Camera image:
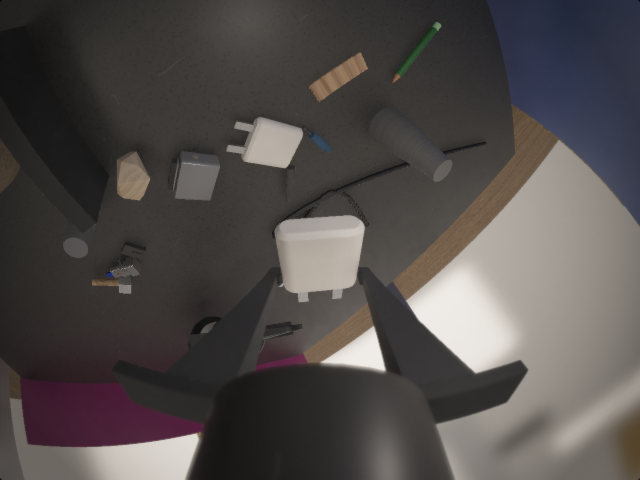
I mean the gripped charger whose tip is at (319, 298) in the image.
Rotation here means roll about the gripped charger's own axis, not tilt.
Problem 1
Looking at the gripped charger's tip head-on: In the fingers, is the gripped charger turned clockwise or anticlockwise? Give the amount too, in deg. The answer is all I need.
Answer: 7° clockwise
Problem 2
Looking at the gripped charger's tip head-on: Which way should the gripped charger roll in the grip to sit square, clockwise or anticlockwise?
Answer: Anticlockwise
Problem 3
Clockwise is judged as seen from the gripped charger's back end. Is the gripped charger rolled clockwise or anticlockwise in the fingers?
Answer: Anticlockwise
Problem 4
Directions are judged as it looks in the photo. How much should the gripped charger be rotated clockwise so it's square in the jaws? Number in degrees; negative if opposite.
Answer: 7
